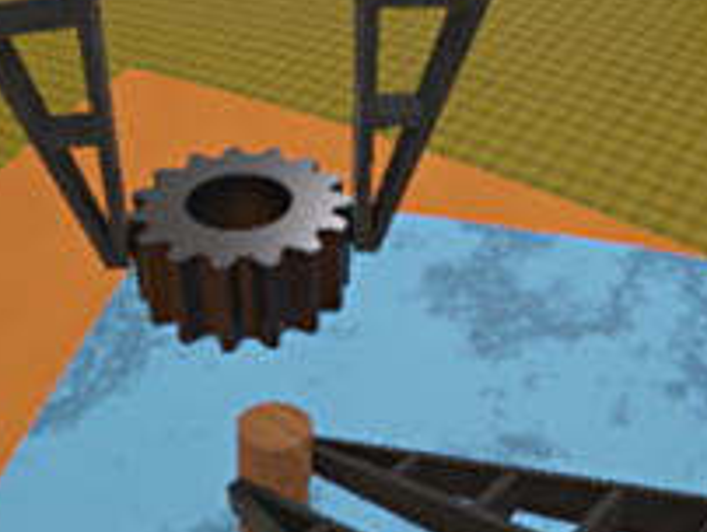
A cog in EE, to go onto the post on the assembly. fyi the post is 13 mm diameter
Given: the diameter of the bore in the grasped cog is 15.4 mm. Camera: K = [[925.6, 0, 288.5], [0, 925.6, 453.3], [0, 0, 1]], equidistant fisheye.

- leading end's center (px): [244, 282]
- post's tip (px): [274, 424]
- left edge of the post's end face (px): [235, 425]
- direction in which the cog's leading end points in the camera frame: [0.02, 0.66, 0.75]
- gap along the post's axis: 28 mm
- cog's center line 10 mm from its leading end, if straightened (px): [243, 223]

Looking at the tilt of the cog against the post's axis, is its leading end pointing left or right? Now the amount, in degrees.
right, 1.9°

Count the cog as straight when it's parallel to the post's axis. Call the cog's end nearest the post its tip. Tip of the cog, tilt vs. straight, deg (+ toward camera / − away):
-7.5°

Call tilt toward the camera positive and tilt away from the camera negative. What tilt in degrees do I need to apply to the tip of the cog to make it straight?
+7.5°
